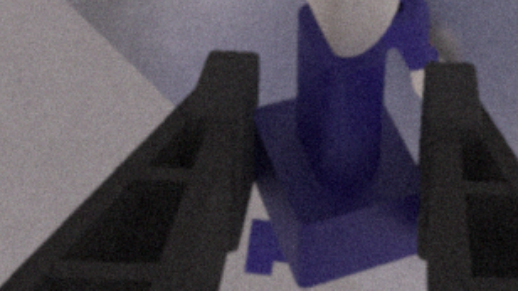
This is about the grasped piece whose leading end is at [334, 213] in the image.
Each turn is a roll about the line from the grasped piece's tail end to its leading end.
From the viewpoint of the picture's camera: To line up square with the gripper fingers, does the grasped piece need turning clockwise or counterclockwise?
Clockwise
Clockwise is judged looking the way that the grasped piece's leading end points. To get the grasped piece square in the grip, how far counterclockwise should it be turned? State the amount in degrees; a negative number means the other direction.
-24
